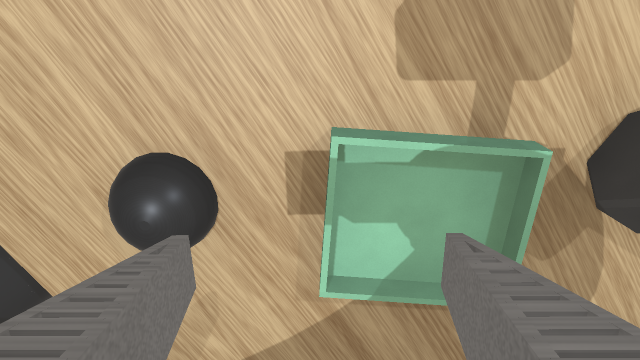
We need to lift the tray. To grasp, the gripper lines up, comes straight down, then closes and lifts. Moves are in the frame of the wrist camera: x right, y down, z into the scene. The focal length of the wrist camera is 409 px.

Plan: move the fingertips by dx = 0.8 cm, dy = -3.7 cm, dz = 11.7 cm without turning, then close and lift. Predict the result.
A finger hits the tray on the way in.

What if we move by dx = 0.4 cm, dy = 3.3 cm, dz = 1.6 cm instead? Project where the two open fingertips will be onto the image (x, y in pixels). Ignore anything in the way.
(220, 351) and (440, 351)

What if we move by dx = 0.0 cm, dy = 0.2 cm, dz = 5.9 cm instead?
(234, 240) and (402, 239)

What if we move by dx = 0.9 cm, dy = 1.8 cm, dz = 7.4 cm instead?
(261, 268) and (415, 267)

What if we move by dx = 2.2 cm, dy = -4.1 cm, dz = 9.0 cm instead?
(289, 145) and (432, 143)

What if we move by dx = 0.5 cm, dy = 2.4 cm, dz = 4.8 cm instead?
(240, 297) and (418, 296)
